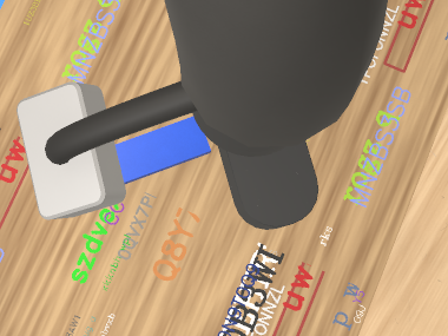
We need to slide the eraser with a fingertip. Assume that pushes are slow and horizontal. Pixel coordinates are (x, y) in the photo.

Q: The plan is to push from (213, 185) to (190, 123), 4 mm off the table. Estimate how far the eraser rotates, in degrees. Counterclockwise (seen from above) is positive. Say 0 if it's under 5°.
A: 44
